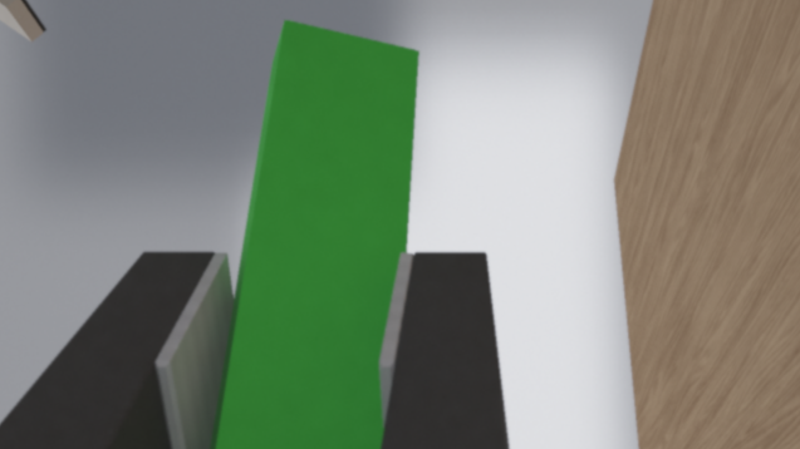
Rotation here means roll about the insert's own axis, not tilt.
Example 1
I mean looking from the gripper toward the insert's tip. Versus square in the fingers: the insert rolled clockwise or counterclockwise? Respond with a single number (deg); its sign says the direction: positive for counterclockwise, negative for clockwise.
-21
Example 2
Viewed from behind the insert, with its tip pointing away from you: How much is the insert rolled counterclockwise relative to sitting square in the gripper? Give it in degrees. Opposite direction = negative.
-21
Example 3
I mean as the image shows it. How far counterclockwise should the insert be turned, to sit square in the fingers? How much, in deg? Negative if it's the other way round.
21
